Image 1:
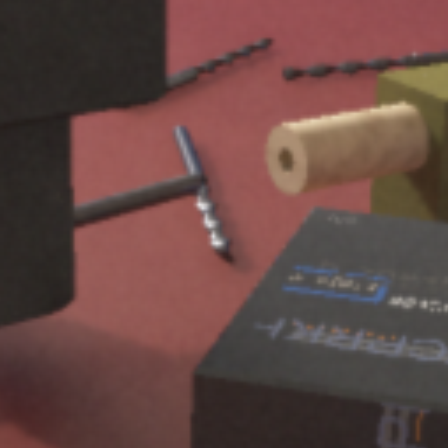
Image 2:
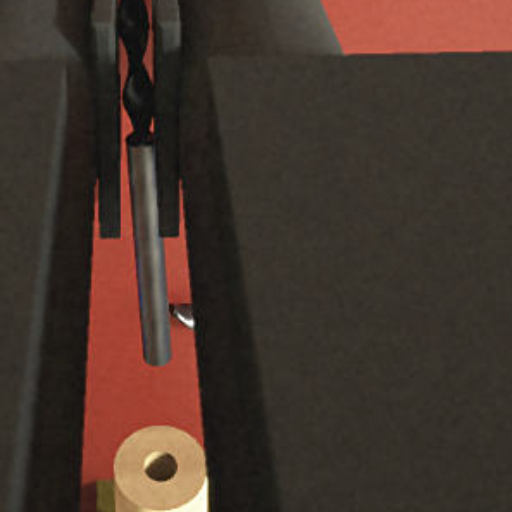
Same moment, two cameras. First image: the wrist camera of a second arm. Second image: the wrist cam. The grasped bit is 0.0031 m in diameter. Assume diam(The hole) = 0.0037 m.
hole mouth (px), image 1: (286, 160)
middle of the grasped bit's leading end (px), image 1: (196, 182)
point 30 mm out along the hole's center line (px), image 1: (103, 196)
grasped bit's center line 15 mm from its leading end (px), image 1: (104, 209)
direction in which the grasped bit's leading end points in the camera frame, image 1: [0.80, -0.27, 0.53]
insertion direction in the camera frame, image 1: [0.83, -0.21, 0.51]
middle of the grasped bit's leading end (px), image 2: (157, 357)
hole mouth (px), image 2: (160, 466)
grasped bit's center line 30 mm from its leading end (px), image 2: (138, 106)
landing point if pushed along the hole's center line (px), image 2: (158, 461)
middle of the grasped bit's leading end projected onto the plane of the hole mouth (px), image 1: (286, 164)
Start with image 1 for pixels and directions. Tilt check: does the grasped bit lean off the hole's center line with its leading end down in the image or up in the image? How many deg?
up, 4°
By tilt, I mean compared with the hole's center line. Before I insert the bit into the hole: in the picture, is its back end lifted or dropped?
Dropped
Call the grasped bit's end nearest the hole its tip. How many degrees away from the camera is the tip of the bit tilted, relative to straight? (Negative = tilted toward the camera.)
2°
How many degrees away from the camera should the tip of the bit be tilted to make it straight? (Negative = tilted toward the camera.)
-2°
